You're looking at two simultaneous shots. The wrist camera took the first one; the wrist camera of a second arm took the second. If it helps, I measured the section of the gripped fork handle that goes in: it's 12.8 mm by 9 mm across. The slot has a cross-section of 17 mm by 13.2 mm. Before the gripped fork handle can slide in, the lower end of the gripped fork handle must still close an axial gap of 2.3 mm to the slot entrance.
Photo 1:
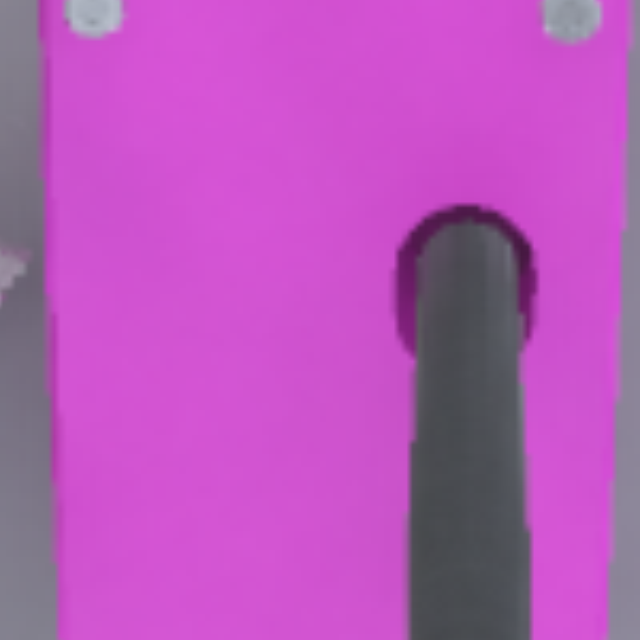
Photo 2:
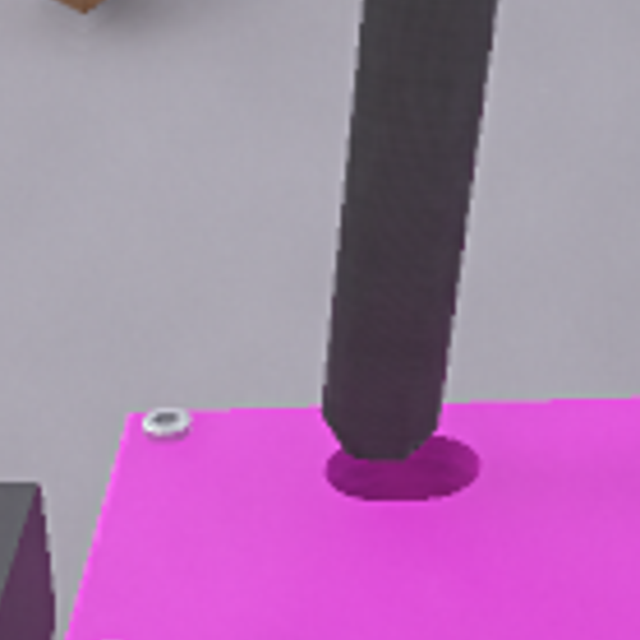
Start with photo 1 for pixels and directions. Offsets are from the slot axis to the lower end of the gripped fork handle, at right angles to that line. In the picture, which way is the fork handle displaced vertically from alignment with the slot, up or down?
Up
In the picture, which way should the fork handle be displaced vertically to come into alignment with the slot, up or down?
Down
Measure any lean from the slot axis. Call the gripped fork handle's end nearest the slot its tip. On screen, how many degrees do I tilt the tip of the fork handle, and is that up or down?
9.0°, down
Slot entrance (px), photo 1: (465, 293)
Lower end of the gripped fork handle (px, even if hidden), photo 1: (468, 270)
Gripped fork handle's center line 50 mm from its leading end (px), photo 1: (468, 521)
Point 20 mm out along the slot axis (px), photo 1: (459, 348)
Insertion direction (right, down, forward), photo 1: [0.03, -0.41, 0.91]
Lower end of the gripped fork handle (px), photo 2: (376, 448)
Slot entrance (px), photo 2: (402, 467)
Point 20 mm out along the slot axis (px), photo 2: (394, 301)
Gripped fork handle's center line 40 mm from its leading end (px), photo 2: (419, 92)
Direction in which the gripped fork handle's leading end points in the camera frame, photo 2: [-0.11, 0.85, 0.51]
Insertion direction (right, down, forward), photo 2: [0.05, 0.84, 0.53]
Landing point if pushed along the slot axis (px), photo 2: (377, 466)
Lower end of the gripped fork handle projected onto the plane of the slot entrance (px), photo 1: (469, 265)
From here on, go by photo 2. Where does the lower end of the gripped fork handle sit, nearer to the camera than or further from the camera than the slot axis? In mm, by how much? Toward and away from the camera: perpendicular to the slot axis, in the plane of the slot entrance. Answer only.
Further, 0.5 mm
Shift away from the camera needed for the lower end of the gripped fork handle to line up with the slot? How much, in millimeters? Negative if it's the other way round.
-0.5
